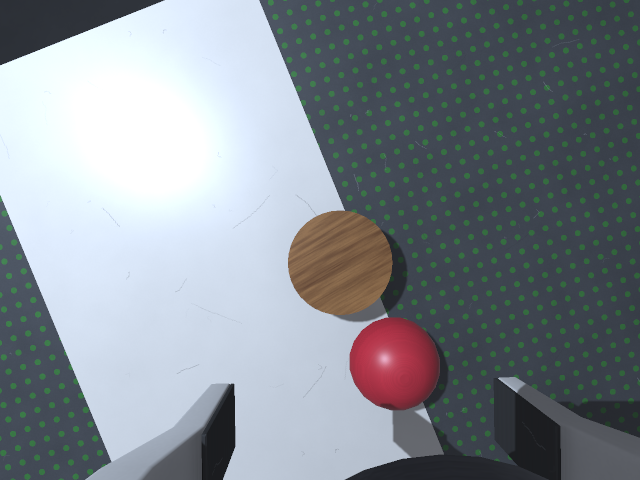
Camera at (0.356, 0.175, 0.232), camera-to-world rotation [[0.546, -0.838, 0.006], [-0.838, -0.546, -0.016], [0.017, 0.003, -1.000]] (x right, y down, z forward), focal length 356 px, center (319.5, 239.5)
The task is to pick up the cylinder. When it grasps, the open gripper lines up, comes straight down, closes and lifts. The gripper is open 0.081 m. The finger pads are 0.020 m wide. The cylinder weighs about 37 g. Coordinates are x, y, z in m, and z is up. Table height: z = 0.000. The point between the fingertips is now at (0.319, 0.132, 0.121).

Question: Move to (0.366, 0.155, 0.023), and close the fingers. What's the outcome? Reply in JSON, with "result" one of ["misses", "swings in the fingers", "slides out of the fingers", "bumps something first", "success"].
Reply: {"result": "misses"}

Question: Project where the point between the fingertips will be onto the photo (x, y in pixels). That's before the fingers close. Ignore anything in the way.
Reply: (351, 243)

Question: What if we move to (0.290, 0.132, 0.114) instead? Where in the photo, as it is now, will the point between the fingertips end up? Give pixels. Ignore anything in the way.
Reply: (313, 474)

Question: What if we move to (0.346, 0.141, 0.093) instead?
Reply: (371, 307)
